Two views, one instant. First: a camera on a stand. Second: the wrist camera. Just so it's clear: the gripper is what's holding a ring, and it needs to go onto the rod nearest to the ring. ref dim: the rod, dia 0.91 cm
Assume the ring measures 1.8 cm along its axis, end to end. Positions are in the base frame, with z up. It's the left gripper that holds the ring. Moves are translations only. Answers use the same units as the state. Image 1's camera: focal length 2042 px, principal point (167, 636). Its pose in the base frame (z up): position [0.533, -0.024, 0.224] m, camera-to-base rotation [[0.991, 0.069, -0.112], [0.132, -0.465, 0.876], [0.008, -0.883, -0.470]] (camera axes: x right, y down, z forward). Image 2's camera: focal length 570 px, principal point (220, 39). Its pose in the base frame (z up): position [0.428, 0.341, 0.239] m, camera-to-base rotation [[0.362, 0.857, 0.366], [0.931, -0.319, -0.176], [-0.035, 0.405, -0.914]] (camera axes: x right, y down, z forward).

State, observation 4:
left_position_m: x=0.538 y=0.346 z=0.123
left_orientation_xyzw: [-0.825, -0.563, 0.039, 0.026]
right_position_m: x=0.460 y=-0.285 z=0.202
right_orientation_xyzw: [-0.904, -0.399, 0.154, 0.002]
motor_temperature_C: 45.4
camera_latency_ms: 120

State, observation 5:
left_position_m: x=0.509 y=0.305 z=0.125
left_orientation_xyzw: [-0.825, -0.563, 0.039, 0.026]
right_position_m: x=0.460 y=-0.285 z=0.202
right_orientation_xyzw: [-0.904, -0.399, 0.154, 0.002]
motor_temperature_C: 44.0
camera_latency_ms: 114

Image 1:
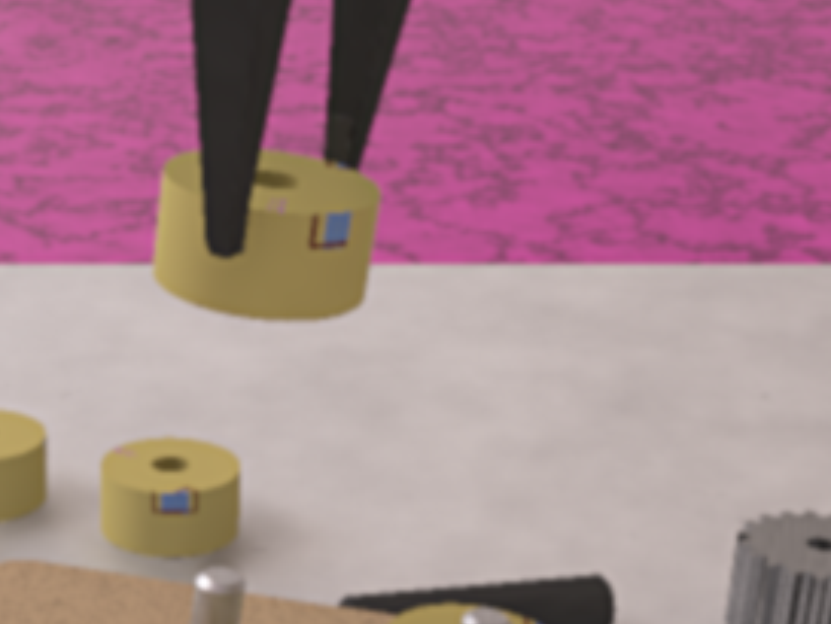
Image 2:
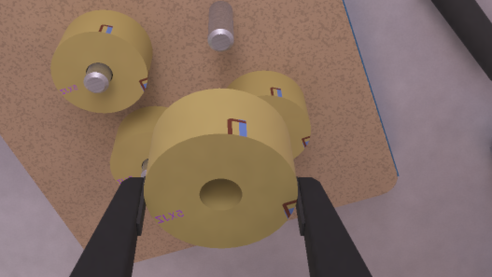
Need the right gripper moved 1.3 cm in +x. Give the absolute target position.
x=0.473 y=-0.285 z=0.202
